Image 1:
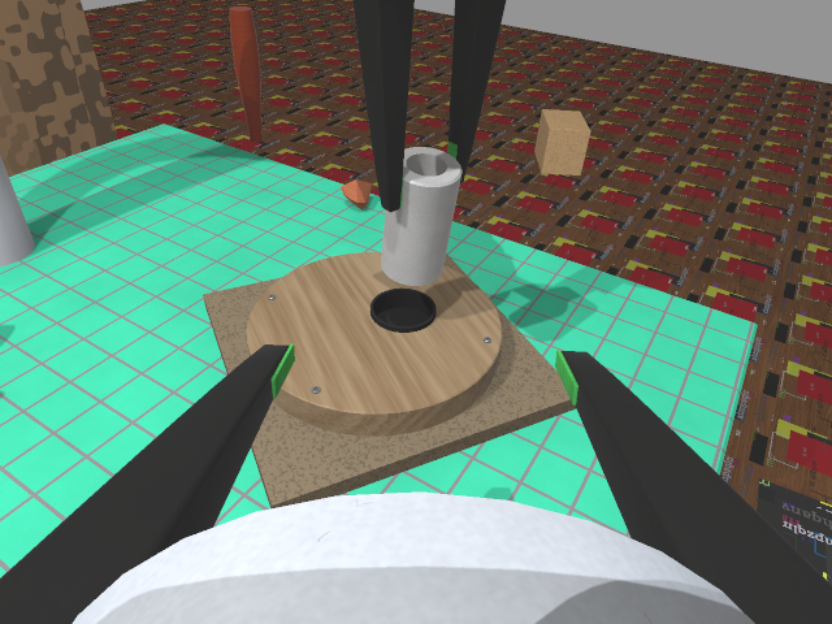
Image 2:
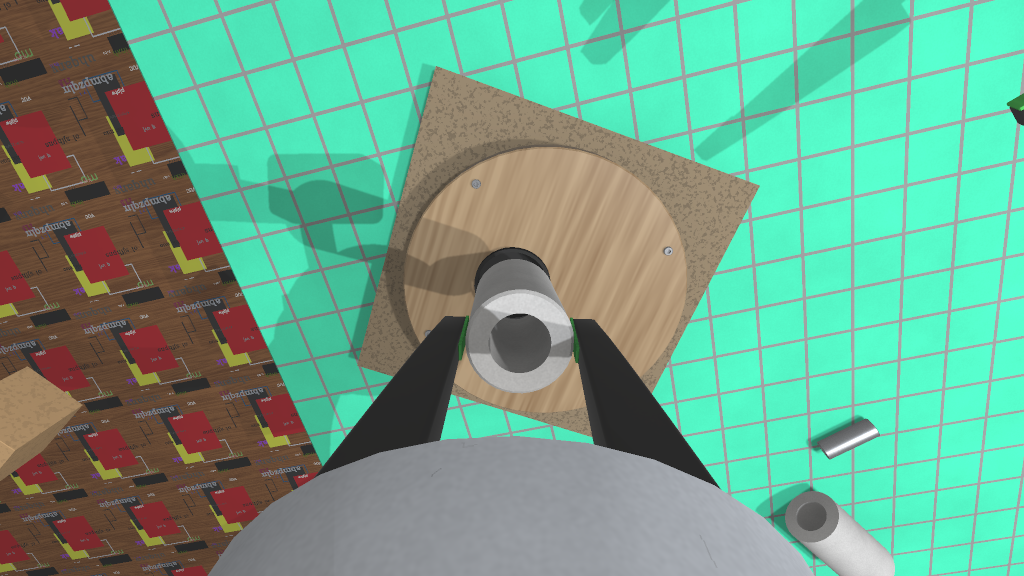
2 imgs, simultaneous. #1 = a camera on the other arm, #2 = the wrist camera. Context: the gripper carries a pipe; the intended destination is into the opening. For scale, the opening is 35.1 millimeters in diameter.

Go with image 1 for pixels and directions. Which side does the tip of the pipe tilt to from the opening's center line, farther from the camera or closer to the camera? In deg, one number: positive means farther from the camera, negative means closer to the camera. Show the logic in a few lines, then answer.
Tip at (411, 264)
50 mm back along its center line: (423, 185)
If it were straight, that would be at (416, 177)
The difference has a component of 5.9 px closer to the camera
At about 0.91 px/mm, that's 5.9 / 0.91 = 6.5 mm
Its back end leans asin(6.5 / 50) = 7° that way, so its tip points farther from the camera
Final answer: 7
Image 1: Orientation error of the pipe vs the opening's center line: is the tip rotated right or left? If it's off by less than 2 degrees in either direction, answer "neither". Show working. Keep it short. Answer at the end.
Tip at (411, 264)
50 mm back along its center line: (423, 185)
If it were straight, that would be at (416, 177)
The difference has a component of 7.5 px right
At about 2.08 px/mm, that's 7.5 / 2.08 = 3.6 mm
Its back end leans asin(3.6 / 50) = 4° that way, so its tip points left
Final answer: left
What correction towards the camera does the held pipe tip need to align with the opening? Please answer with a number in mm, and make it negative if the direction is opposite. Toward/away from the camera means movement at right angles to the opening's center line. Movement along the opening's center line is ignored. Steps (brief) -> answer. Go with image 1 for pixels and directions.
Image 1: tip at (411, 264), opening at (403, 307)
Image 2: tip at (514, 297), opening at (512, 285)
Let g be the gap along the axis, d the offset away from image 1's camera, and s the offset to the right in image 1
s ≈ 3.7 mm
In image 1 it looks 23.2 mm out along the axis: 0.79 g + 0.61 d = 23.2
In image 2 it looks 1.4 mm across the axis (right is positive): -0.67 d - 0.74 s = 1.4
Solving: g = 34.1 mm, d = -6.2 mm
Final answer: -6.2
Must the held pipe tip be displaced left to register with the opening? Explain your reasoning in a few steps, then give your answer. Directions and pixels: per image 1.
Tip at (411, 264), opening at (403, 307)
Gap along the axis ≈ 33.9 mm
Pushed straight in, it lands at (409, 314)
Its miss has a component of 6.5 px right
Scale that way ≈ 1.74 px/mm
Offset = 6.5 / 1.74 = 3.7 mm
Final answer: yes
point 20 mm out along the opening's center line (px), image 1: (404, 279)
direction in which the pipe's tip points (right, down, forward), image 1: [-0.12, 0.70, 0.71]
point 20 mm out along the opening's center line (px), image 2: (511, 300)
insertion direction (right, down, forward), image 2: [0.02, -0.35, 0.94]
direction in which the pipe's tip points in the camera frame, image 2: [-0.02, -0.21, 0.98]
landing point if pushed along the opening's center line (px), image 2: (516, 272)
